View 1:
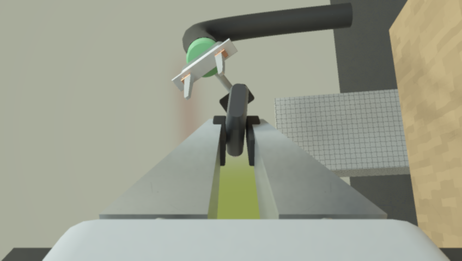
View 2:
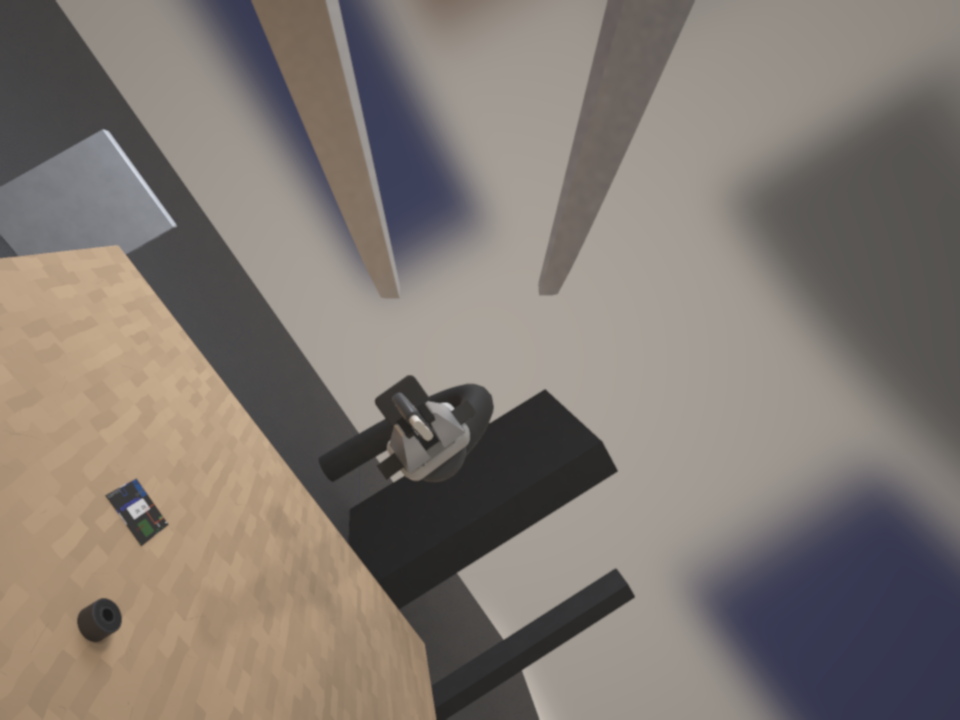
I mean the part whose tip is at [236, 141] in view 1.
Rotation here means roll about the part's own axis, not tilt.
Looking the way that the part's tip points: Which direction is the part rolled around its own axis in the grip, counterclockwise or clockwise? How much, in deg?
clockwise, 6.4°
